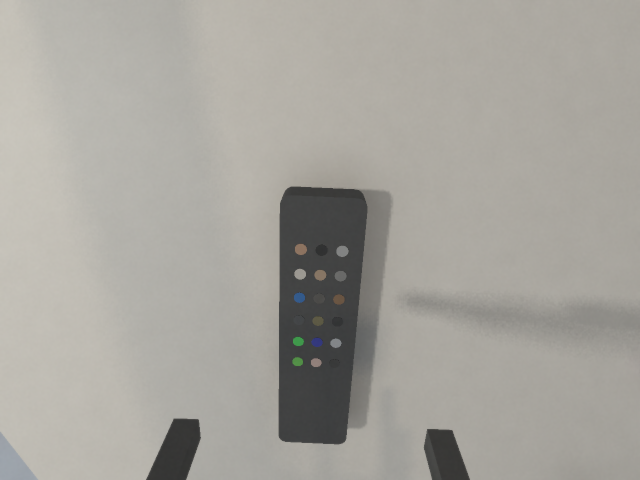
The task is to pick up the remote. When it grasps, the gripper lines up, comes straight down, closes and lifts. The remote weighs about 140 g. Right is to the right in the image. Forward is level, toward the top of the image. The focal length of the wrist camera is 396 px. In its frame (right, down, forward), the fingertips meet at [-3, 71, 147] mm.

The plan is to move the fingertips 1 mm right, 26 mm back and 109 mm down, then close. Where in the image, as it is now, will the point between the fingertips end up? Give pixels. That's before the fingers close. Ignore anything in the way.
[320, 323]

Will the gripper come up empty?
No.

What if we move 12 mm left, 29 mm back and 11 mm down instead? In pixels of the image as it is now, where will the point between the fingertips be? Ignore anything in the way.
[285, 459]

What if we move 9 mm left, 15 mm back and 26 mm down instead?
[293, 408]
